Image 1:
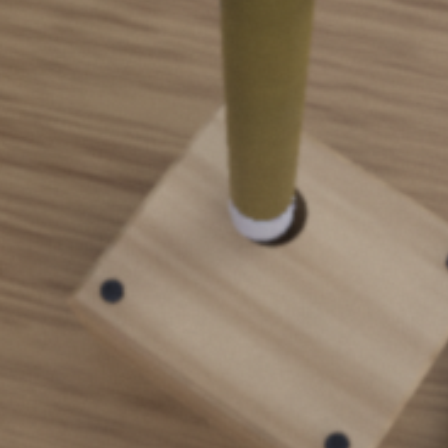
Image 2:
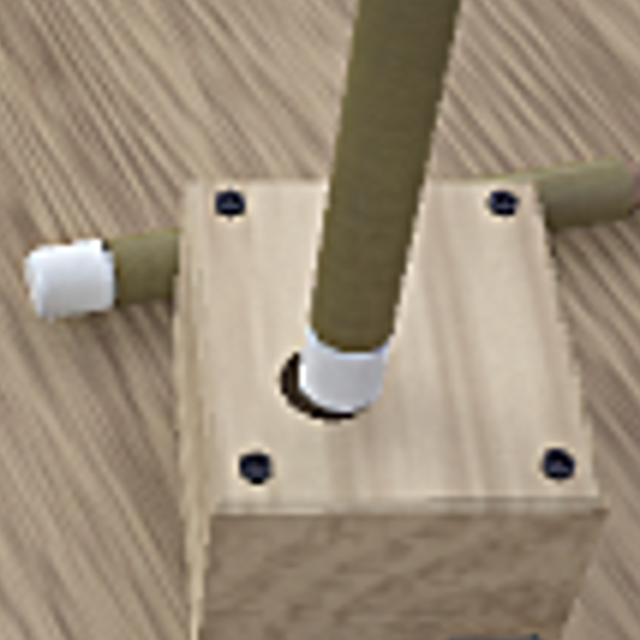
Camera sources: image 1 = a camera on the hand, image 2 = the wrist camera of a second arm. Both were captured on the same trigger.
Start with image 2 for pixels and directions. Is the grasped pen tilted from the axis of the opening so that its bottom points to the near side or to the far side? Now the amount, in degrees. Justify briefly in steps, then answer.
Bottom at [339, 384]
50 mm back along its center line: [398, 62]
If it were straight, that would be at [398, 62]
The difference has a component of 0.0 px to the near side
At about 6.52 px/mm, that's 0.0 / 6.52 = 0.0 mm
Its rear end leans asin(0.0 / 50) = 0° that way
=> 0°

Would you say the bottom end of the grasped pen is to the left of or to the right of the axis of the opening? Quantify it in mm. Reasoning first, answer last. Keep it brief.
Bottom at [339, 384], opening at [327, 382]
Gap along the axis ≈ 1.1 mm
Pushed straight in, it lands at [338, 390]
Its miss has a component of 12.3 px right
Scale that way ≈ 8.26 px/mm
Offset = 12.3 / 8.26 = 1.5 mm
=> right, 1.5 mm

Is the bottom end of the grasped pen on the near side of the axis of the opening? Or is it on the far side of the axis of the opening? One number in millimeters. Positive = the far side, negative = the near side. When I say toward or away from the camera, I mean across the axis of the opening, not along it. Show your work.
Image 2: bottom at [339, 384], opening at [327, 382]
Image 1: bottom at [261, 212], opening at [271, 212]
Let g be the gap along the axis, d the offset away from image 2's camera, and s the offset to the right in image 2
s ≈ 1.5 mm
In image 2 it looks 0.0 mm out along the axis: 0.66 g + 0.75 d = 0.0
In image 1 it looks -0.1 mm out along the axis: 0.29 g - 0.67 d - 0.68 s = -0.1
Solving: g = 1.0 mm, d = -0.9 mm
=> -0.9
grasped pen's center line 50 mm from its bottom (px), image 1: [264, 95]
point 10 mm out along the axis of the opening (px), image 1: [272, 194]
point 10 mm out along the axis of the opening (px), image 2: [337, 327]
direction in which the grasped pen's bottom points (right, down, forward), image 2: [-0.05, 0.60, 0.80]
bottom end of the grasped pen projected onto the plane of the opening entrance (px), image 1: [261, 214]
